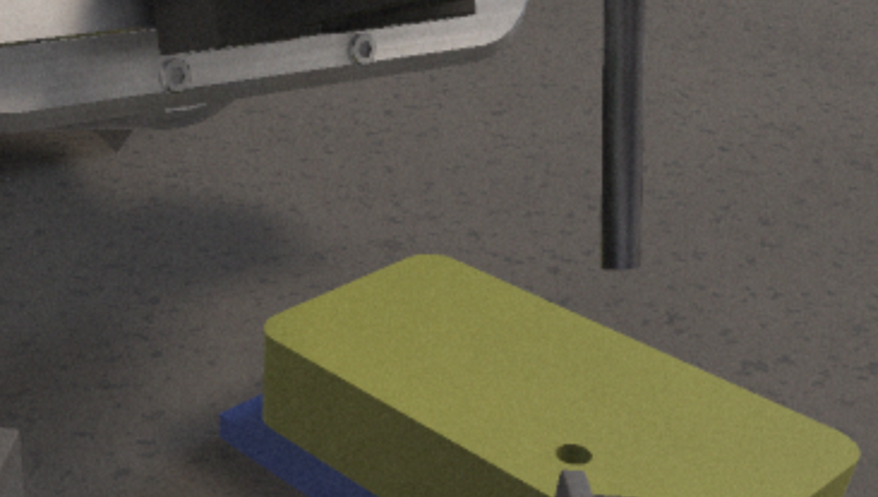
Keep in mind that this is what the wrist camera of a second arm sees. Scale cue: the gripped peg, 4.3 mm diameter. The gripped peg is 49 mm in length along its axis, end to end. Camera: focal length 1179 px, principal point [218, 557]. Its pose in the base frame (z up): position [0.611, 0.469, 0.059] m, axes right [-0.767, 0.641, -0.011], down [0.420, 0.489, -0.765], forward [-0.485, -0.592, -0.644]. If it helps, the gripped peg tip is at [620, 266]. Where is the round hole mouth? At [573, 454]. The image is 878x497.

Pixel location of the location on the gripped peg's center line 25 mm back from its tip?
[624, 25]

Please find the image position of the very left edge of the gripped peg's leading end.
[600, 267]

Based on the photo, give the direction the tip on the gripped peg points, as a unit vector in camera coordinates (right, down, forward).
[0.12, 0.91, 0.39]

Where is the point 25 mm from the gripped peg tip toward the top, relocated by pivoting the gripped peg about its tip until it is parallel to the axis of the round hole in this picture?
[673, 34]

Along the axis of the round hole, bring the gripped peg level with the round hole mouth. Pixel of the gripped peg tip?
[579, 450]

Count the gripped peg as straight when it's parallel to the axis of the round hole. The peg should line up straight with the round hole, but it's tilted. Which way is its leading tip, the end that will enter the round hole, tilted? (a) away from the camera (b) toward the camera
b

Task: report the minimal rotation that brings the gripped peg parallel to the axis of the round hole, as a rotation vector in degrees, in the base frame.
[-17, 6, 0]

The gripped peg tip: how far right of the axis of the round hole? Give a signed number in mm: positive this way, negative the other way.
0.6

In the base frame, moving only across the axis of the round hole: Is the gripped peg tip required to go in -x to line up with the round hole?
No

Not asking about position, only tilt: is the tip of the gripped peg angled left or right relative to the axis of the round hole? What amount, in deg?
Right, 11°

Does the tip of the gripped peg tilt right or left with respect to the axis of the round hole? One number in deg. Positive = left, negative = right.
-11

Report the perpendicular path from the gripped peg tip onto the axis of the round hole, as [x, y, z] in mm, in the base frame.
[1.2, 0.1, 0.0]

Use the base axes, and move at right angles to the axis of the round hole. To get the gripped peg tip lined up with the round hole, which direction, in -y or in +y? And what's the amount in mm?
+y, 0.1 mm
